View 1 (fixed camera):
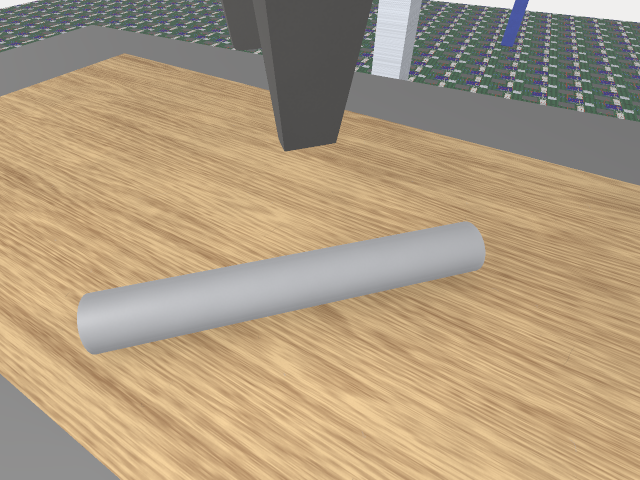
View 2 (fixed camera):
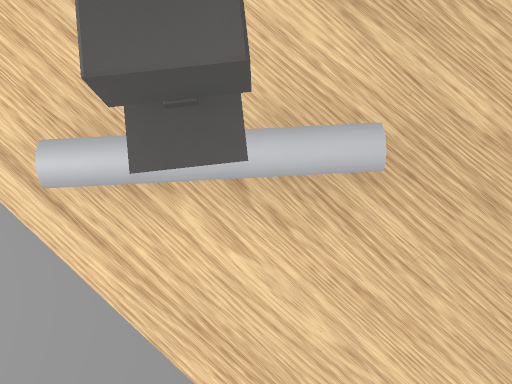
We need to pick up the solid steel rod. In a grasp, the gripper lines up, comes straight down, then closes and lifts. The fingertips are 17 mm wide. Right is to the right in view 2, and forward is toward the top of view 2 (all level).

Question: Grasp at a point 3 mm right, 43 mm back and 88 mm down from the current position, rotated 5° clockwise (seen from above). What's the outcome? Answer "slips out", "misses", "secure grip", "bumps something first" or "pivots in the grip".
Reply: secure grip
